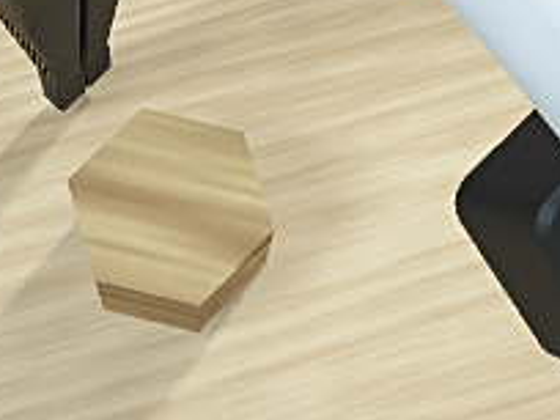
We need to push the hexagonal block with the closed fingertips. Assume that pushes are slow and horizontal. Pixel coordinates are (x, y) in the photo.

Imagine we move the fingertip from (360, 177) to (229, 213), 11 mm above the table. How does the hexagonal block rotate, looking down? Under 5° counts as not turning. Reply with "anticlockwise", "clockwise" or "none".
none
